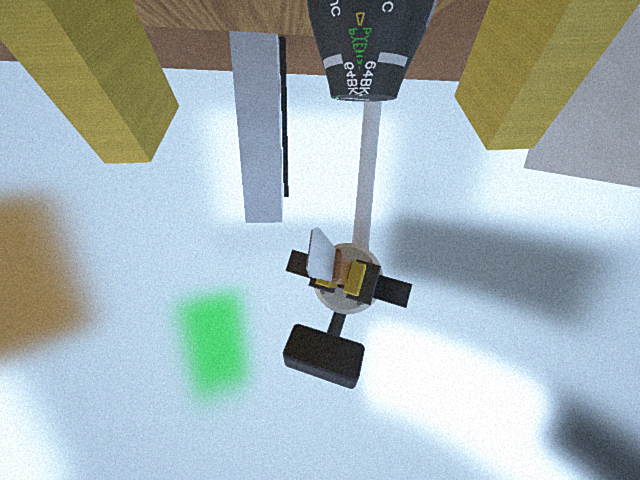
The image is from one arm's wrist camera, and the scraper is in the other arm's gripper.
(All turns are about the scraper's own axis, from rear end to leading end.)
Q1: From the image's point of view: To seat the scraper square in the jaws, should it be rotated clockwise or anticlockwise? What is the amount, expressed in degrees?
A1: 9.1° clockwise

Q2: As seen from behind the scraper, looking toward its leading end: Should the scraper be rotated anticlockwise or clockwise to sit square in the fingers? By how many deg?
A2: 9.1° anticlockwise
